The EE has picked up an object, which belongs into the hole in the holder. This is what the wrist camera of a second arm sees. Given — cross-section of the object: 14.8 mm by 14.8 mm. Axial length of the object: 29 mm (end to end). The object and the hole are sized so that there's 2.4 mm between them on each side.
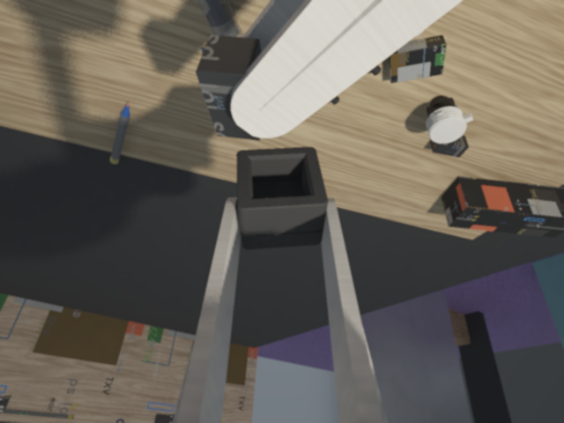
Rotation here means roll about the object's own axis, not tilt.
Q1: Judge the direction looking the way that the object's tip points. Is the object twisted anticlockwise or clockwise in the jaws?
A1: Clockwise

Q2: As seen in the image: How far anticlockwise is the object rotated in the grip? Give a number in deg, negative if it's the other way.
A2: -17

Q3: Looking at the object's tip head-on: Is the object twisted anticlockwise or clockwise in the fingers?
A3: Anticlockwise

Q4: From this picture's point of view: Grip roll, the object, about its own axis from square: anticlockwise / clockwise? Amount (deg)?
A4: 17° clockwise
